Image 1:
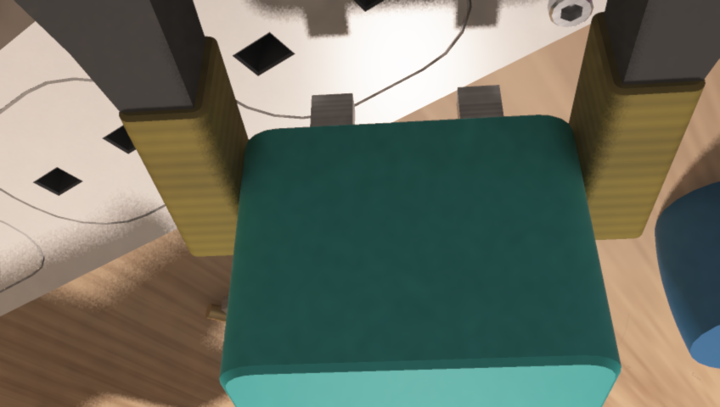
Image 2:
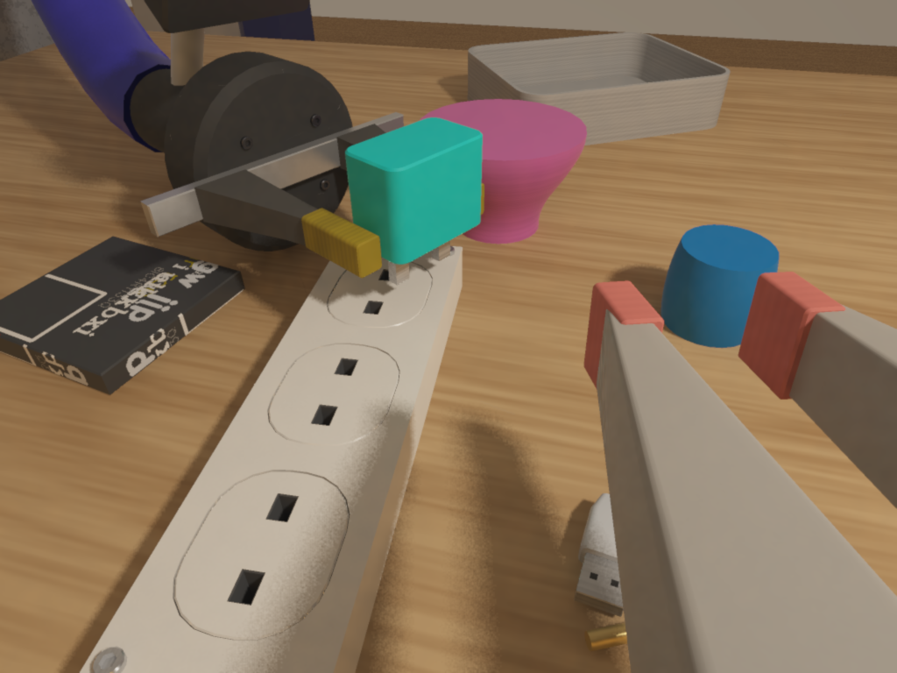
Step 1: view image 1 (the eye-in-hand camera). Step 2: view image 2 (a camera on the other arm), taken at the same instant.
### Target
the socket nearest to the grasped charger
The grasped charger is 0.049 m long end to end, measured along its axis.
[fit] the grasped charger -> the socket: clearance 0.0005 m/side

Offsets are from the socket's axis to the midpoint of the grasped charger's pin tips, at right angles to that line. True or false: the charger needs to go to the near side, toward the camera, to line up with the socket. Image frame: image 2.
True
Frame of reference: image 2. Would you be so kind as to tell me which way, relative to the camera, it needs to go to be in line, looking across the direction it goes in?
Toward the camera
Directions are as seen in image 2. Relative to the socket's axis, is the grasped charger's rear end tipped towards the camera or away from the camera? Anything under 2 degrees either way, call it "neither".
neither
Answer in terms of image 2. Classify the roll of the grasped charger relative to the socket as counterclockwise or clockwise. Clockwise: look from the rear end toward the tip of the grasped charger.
Clockwise
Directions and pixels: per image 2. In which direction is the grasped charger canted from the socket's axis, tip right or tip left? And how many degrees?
0 degrees
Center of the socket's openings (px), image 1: (316, 22)
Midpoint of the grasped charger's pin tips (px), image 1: (405, 96)
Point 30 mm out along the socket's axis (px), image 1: (308, 183)
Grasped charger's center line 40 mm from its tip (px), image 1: (415, 337)
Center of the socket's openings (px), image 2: (380, 290)
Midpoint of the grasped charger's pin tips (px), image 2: (420, 268)
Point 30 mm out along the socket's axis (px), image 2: (374, 219)
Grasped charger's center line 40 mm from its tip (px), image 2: (416, 167)
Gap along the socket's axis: 7.7 mm
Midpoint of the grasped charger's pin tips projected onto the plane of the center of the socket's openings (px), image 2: (421, 285)
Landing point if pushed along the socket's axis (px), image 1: (403, 60)
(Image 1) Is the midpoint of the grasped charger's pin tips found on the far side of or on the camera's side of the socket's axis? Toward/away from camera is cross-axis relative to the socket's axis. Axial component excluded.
Far side
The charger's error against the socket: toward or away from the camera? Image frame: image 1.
Away
